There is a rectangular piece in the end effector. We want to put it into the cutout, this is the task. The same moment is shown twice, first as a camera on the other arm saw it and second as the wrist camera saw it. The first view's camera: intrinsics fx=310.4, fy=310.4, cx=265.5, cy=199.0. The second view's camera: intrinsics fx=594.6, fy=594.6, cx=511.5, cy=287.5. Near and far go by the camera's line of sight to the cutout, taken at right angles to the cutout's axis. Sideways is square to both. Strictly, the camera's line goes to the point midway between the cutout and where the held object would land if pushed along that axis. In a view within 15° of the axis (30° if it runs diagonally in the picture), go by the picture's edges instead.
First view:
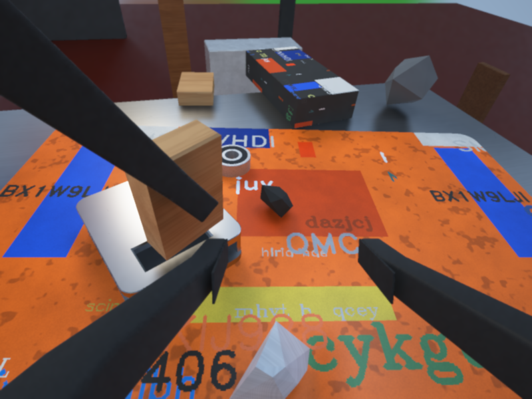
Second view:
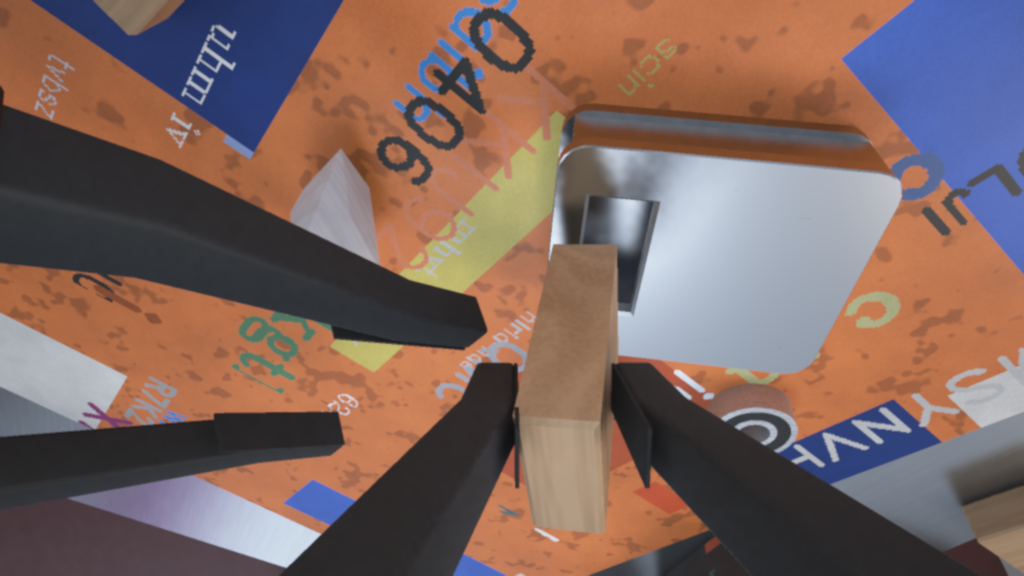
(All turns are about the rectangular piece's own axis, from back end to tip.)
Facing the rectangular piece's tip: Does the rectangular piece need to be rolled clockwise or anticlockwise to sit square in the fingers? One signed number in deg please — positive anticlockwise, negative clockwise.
7.1
